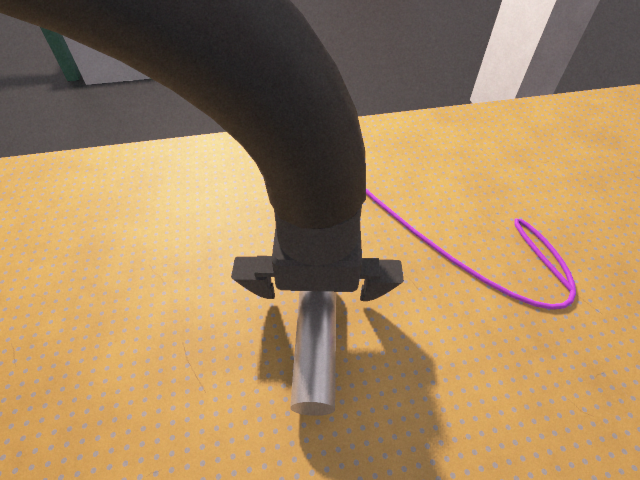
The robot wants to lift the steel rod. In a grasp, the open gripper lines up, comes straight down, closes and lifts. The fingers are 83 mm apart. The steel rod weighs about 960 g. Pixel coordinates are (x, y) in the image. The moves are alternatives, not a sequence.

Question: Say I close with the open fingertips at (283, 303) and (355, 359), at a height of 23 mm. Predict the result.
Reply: It slips out of the fingers as they lift.

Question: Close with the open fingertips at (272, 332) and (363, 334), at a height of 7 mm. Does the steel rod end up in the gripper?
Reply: Yes

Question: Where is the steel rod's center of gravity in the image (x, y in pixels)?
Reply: (315, 334)
